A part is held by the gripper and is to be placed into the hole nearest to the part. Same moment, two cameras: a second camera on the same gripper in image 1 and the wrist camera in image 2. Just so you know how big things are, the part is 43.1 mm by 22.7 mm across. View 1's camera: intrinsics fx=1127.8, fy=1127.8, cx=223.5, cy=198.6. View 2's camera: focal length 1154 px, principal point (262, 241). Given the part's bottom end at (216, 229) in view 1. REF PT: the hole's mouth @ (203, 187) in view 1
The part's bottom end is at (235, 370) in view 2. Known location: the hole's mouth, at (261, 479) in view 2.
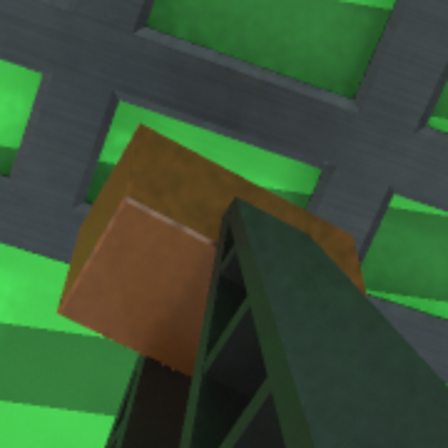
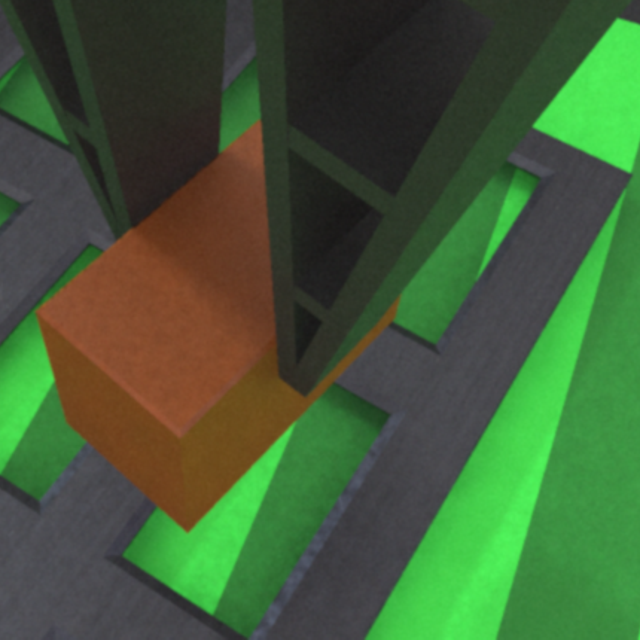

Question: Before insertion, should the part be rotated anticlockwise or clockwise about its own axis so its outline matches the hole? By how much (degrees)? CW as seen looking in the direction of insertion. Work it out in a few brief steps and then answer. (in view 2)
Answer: Across its leading end, its midline runs from (180, 324) to (293, 418)
Matched to the hole, that would run from (172, 333) to (301, 409)
So it's rolled about 9° clockwise
Answer: Anticlockwise, 9°
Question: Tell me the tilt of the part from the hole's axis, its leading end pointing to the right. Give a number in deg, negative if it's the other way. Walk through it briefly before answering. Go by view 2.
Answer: Leading end at (235, 370)
30 mm back along its center line: (238, 257)
If it were straight, that would be at (237, 251)
The difference has a component of 1.4 px to the right
At about 8.43 px/mm, that's 1.4 / 8.43 = 0.2 mm
Its rear end leans asin(0.2 / 30) = 0° that way
Answer: 0
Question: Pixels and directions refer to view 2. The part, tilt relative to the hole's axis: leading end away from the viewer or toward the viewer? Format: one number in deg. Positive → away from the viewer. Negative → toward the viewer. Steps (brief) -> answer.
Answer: If it were straight, the part would be seen about 28° from end-on
It's seen about 26° from end-on
Its rear end leans 28 - 26 = 2° toward the viewer, so its leading end points away from the viewer
Answer: 2
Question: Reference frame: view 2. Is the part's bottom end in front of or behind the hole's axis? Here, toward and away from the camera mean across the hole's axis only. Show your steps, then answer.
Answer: View 2: leading end at (235, 370), hole at (261, 479)
View 1: leading end at (216, 229), hole at (203, 187)
Let g be the gap along the axis, d the offset away from view 2's camera, and s the offset to the right in view 2
s ≈ -4.4 mm
In view 2 it looks 14.8 mm out along the axis: 0.38 g + 0.92 d + 0.03 s = 14.8
In view 1 it looks 7.5 mm out along the axis: 0.39 g - 0.17 d + 0.91 s = 7.5
Solving: g = 31.0 mm, d = 3.4 mm
Answer: Behind
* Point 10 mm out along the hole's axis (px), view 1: (203, 207)
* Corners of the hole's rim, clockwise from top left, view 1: (119, 101), (323, 171), (281, 268), (83, 204)
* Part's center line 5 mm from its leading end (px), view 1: (216, 242)
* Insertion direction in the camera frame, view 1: [-0.02, -0.40, 0.92]
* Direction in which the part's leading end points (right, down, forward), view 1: [0.00, -0.41, 0.91]
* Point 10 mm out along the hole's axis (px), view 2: (263, 454)
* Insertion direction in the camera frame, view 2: [-0.02, 0.56, 0.83]
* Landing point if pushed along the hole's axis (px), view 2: (235, 460)
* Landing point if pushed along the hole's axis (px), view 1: (214, 165)
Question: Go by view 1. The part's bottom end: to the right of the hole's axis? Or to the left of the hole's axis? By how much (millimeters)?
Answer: Right, 2.5 mm
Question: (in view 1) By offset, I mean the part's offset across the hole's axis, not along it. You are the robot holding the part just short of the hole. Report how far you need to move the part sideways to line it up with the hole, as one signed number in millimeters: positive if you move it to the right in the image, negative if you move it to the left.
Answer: -2.5 mm
